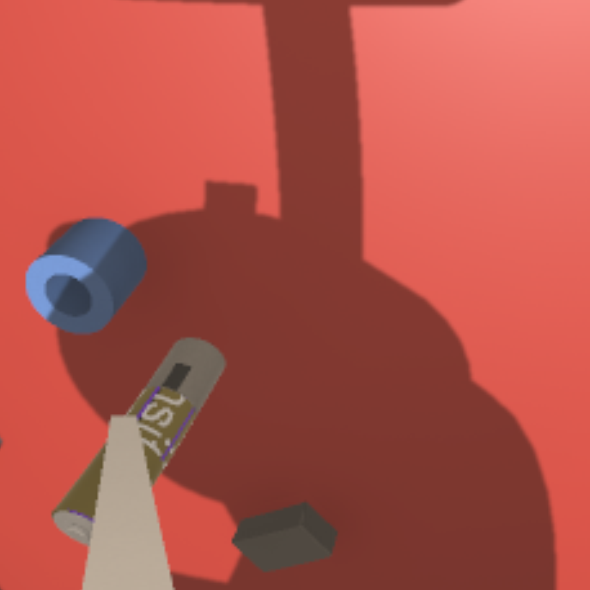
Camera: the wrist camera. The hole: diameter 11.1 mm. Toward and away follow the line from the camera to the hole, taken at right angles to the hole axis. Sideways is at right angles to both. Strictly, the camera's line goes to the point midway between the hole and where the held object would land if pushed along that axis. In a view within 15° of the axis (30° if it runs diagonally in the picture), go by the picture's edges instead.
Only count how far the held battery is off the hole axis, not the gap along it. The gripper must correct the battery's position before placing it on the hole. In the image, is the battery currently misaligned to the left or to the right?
To the right
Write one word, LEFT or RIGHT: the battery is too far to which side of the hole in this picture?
RIGHT
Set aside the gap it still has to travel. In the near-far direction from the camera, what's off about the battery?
It's too near the camera.
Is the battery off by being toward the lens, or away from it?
Toward the lens, 14.2 mm.
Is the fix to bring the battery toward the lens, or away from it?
Away from the lens, 14.2 mm.
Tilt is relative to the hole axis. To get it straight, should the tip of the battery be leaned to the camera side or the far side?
Lean it 8° to the far side.
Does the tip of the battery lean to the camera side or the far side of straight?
It leans to the camera side, by 8°.
